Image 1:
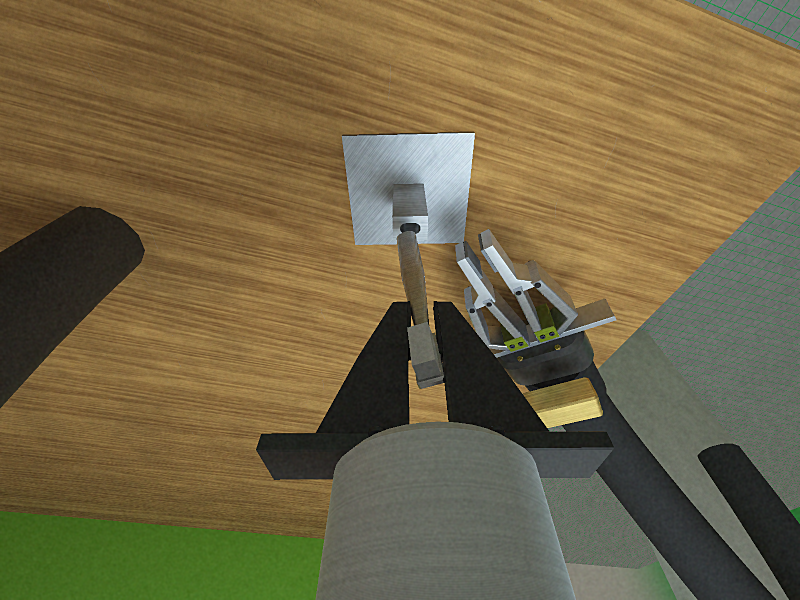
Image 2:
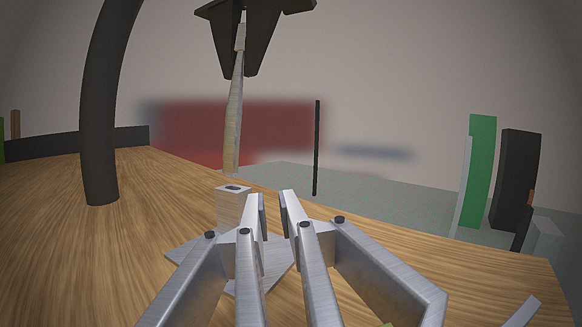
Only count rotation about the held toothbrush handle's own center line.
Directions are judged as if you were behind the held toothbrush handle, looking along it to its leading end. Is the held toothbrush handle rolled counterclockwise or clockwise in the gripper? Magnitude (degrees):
17.7 deg counterclockwise
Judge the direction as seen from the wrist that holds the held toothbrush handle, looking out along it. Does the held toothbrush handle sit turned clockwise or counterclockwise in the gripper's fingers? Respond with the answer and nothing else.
Counterclockwise
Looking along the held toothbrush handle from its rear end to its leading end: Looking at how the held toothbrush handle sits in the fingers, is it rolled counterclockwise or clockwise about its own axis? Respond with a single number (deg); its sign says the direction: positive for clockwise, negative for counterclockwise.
-17.7
